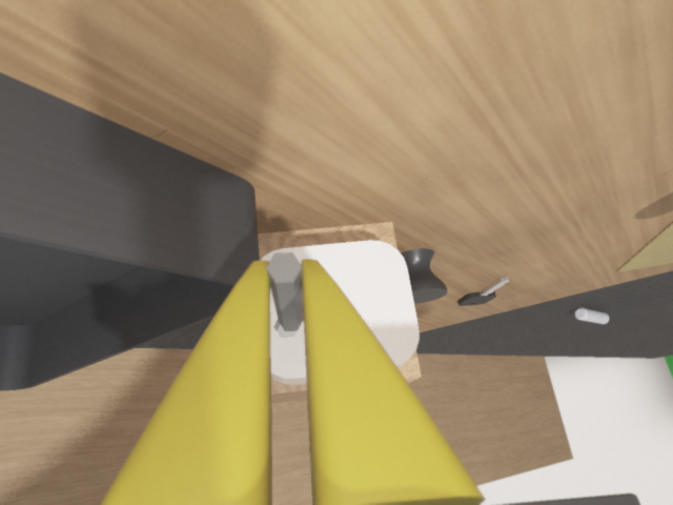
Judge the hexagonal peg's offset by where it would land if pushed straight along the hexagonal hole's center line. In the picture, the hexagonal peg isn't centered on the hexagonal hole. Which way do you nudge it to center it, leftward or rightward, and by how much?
Leftward, 1.7 mm
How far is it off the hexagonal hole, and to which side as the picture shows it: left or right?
1.7 mm to the right
